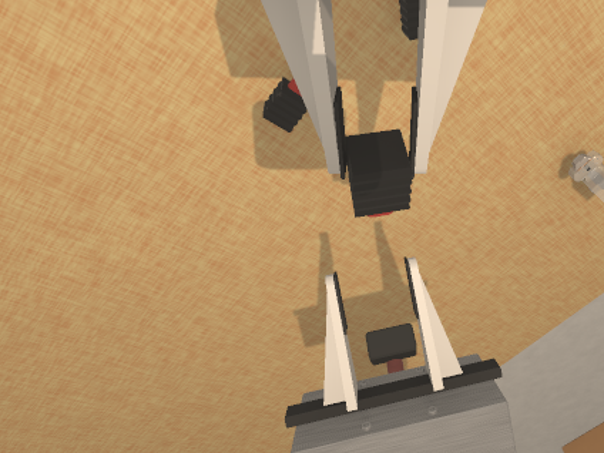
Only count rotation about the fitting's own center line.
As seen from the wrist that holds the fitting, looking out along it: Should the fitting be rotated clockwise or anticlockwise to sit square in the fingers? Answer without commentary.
clockwise

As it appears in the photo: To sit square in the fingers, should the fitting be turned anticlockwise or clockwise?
clockwise

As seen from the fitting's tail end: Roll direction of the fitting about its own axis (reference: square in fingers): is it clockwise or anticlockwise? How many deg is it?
anticlockwise, 10.9°

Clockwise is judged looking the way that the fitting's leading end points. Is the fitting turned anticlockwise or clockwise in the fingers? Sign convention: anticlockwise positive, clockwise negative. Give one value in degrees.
10.9
